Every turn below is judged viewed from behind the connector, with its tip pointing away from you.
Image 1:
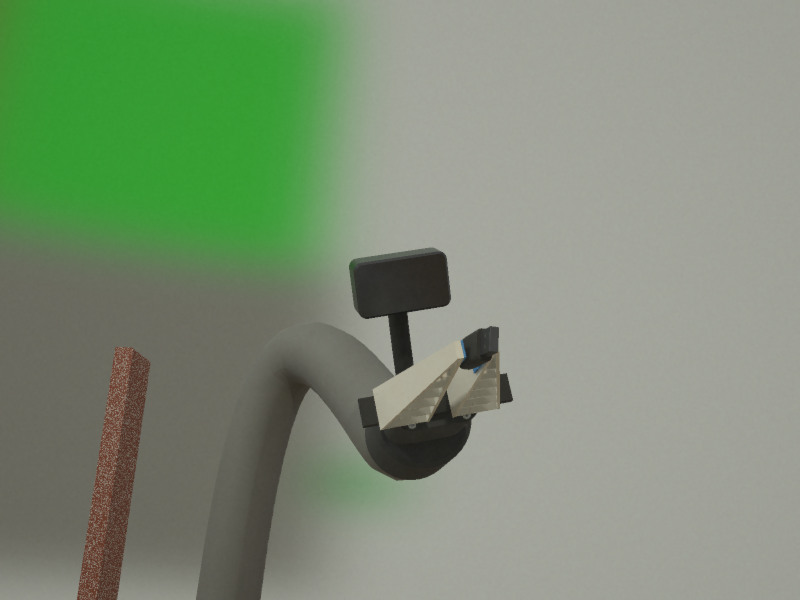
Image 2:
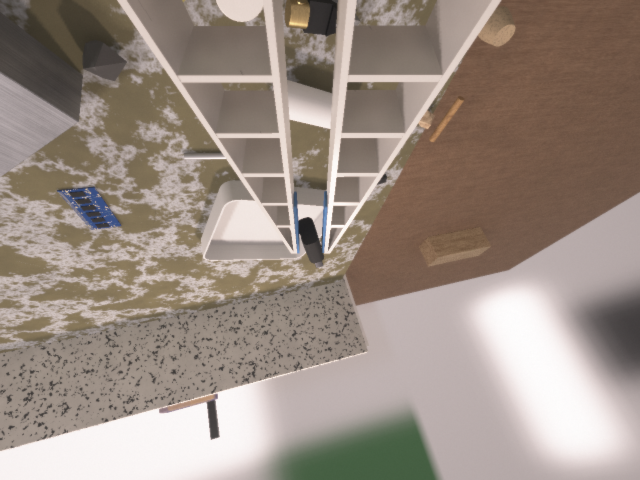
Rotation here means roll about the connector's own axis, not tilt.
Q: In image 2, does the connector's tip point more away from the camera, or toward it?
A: away
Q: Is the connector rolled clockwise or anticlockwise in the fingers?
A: anticlockwise
